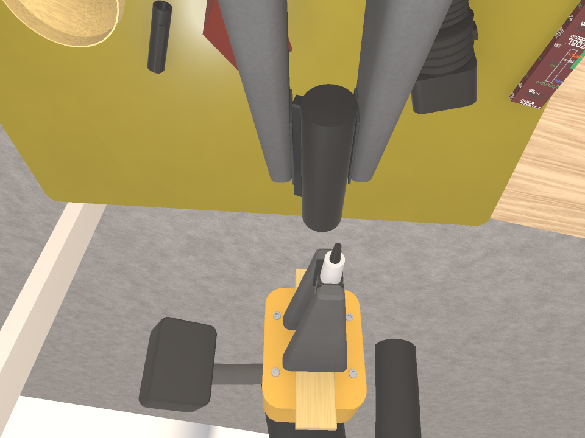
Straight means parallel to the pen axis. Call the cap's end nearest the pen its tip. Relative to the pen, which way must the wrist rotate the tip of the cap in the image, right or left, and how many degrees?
Left, 2.4 degrees
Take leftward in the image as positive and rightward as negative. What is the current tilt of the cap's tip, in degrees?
-2.4°
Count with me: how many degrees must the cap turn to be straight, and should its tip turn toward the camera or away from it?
5.8 degrees, toward the camera.
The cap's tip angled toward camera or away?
away
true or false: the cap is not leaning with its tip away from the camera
false
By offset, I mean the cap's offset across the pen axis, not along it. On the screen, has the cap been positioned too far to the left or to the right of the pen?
It has been positioned too far to the left.
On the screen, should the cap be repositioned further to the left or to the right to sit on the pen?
It should be repositioned further to the right.
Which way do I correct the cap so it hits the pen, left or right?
right
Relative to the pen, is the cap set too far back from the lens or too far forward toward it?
Too far forward toward the lens, 7 mm.
